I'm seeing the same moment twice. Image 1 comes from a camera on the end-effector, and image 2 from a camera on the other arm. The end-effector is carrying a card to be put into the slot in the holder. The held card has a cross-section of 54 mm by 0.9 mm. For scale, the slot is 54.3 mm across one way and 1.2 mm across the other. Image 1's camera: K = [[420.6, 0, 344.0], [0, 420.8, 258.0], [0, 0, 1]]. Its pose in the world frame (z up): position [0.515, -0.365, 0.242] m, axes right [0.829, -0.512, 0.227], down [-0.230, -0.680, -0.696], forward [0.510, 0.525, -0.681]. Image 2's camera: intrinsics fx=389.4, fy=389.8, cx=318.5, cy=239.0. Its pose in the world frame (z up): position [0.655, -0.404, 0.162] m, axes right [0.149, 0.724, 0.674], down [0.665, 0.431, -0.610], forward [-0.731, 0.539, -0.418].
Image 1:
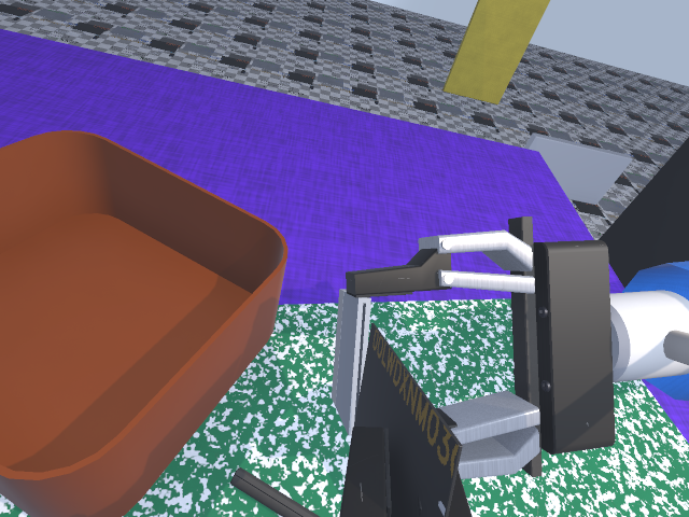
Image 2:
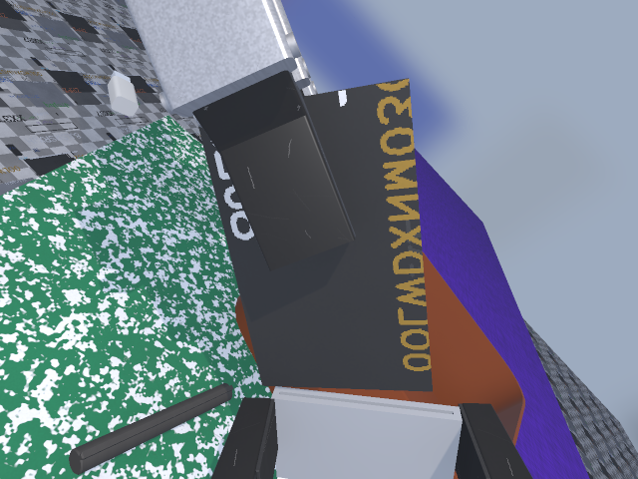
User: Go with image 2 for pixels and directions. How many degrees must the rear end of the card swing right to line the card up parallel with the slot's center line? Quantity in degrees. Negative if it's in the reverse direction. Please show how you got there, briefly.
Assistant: Tip at (342, 388)
30 mm back along its center line: (328, 303)
If it were straight, that would be at (343, 304)
The difference has a component of 15.1 px left
At about 3.5 px/mm, that's 15.1 / 3.5 = 4.3 mm
Its rear end leans asin(4.3 / 30) = 8° that way, so its tip points right
So: 8

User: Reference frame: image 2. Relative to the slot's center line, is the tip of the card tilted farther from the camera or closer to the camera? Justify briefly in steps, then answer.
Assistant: Tip at (342, 388)
30 mm back along its center line: (328, 303)
If it were straight, that would be at (343, 304)
The difference has a component of 1.6 px farther from the camera
At about 1.82 px/mm, that's 1.6 / 1.82 = 0.9 mm
Its rear end leans asin(0.9 / 30) = 2° that way, so its tip points closer to the camera
So: closer

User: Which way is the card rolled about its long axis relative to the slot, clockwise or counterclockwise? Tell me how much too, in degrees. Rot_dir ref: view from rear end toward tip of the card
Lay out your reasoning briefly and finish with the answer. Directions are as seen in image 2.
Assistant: Across its tip, its midline runs from (266, 385) to (427, 391)
Matched to the slot, that would run from (265, 388) to (427, 387)
So it's rolled about 3° clockwise
So: 3° clockwise

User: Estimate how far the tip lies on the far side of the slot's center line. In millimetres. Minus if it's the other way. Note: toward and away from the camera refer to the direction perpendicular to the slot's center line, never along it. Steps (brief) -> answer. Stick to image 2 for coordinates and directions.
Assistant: Image 2: tip at (342, 388), slot at (363, 402)
Image 1: tip at (361, 385), slot at (359, 366)
Let g be the gap along the axis, d the offset away from image 2's camera, and s the offset to the right in image 2
s ≈ -6.5 mm
In image 2 it looks 3.6 mm out along the axis: 0.72 g + 0.69 d + 0.02 s = 3.6
In image 1 it looks 6.2 mm out along the axis: 0.32 g - 0.6 d - 0.73 s = 6.2
Solving: g = 5.0 mm, d = 0.2 mm
So: 0.2

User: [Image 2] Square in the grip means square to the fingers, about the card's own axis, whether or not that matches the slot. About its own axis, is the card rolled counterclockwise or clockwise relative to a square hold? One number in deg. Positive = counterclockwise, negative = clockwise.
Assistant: -9

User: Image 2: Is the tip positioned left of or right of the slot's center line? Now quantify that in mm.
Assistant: 6.5 mm left

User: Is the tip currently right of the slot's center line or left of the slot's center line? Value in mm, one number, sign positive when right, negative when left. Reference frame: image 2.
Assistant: -6.5
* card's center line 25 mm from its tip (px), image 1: (374, 416)
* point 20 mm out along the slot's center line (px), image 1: (371, 380)
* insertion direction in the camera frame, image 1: [-0.18, 0.00, 0.98]
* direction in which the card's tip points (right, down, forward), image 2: [0.15, 0.94, 0.32]
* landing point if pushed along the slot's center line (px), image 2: (342, 400)
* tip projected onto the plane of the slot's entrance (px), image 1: (359, 382)
